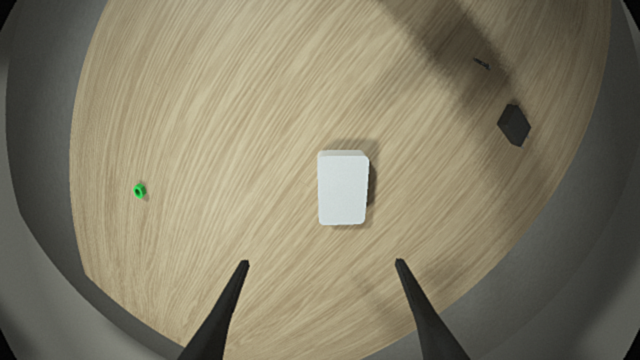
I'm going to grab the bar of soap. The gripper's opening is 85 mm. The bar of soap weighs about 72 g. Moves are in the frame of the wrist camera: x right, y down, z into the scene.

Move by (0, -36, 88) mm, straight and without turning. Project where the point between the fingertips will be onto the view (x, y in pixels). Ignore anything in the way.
(321, 192)

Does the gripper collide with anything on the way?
No
